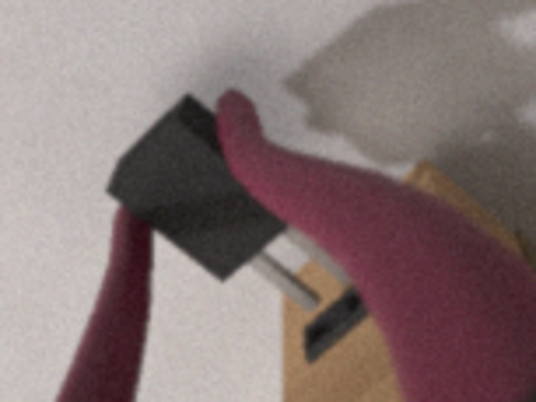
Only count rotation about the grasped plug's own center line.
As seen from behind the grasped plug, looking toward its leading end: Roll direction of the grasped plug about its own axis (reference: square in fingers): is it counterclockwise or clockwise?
clockwise
